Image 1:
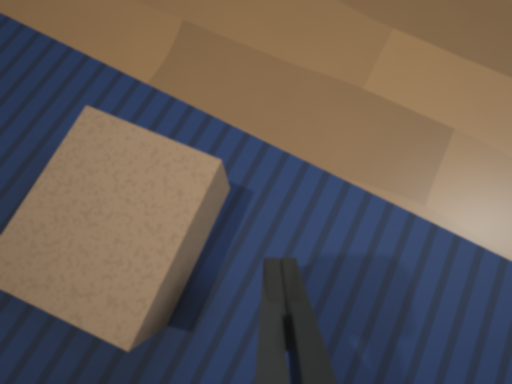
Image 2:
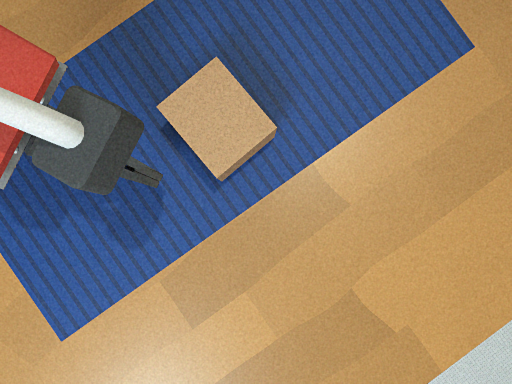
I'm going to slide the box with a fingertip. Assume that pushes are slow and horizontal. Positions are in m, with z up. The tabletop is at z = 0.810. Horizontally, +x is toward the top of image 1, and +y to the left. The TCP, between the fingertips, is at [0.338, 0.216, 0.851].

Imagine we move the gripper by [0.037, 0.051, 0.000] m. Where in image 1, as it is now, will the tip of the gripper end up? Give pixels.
[157, 184]

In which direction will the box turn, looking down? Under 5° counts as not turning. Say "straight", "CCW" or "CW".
CCW
